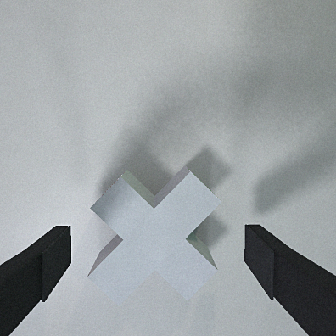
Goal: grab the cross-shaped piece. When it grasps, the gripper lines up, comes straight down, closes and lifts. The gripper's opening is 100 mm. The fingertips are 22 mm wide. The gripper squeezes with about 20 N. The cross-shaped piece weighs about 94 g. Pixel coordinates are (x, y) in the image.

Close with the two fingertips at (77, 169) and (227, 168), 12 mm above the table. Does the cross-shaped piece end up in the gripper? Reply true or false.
false
